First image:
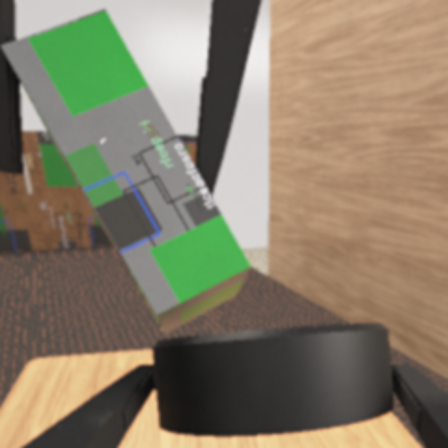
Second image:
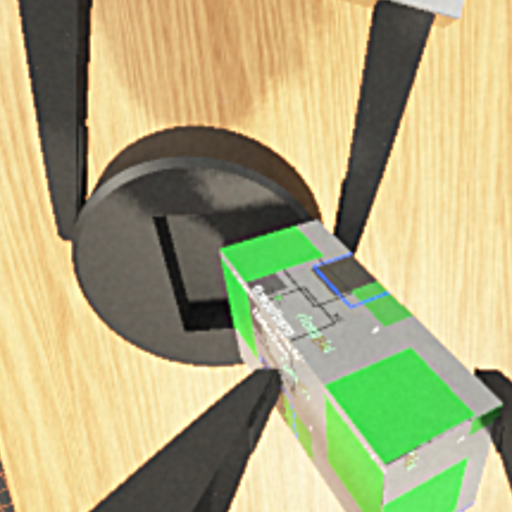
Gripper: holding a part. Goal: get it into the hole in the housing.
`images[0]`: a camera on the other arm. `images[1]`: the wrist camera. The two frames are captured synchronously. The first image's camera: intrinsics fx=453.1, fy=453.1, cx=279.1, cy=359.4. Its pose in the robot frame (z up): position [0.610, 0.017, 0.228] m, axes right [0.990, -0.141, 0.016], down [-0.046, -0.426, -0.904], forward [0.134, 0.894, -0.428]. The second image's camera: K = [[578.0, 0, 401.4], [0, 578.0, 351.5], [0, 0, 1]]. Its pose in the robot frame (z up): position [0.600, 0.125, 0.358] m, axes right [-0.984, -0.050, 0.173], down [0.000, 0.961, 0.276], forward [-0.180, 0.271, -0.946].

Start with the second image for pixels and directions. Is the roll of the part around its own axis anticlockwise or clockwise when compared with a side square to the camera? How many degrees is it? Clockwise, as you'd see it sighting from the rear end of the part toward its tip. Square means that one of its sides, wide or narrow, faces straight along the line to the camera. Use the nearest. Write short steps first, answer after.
Across its tip, its midline runs from (230, 307) to (320, 276)
Square to the camera, that would run from (238, 321) to (315, 261)
So it's rolled about 25° clockwise
So: 25° clockwise
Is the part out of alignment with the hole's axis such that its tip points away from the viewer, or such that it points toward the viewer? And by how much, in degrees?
1° toward
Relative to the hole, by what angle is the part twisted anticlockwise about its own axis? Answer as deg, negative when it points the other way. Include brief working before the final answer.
Across its tip, its midline runs from (230, 307) to (320, 276)
Matched to the hole, that would run from (230, 307) to (320, 276)
So it's rolled about 0°
So: 0
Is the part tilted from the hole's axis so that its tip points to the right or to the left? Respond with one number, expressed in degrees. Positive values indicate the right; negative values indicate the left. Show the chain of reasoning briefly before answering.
Tip at (277, 291)
50 mm back along its center line: (365, 399)
If it were straight, that would be at (279, 410)
The difference has a component of 87.0 px to the right
At about 4.1 px/mm, that's 87.0 / 4.1 = 21.2 mm
Its rear end leans asin(21.2 / 50) = 25° that way, so its tip points to the left
So: -25
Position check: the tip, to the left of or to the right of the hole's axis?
right
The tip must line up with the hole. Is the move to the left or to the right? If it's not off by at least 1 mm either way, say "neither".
left
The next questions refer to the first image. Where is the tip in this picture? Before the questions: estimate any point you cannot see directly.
(202, 304)
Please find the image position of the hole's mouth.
(258, 333)
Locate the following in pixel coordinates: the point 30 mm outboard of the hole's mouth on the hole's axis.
(251, 240)
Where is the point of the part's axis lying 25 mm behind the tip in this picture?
(162, 234)
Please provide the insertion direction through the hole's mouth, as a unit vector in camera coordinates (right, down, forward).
[0.08, 1.00, 0.03]
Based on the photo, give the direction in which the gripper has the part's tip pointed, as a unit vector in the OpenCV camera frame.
[0.49, 0.87, 0.04]
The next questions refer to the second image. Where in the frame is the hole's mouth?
(220, 275)
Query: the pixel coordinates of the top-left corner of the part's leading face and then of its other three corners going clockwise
(219, 248), (317, 219), (322, 324), (240, 356)
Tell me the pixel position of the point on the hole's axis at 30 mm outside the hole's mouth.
(213, 335)
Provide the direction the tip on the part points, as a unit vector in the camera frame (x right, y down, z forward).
[-0.56, -0.61, 0.56]
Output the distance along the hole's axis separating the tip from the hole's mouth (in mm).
10.5
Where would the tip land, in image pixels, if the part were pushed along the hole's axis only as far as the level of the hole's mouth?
(276, 272)
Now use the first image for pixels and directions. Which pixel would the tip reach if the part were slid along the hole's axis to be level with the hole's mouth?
(205, 337)
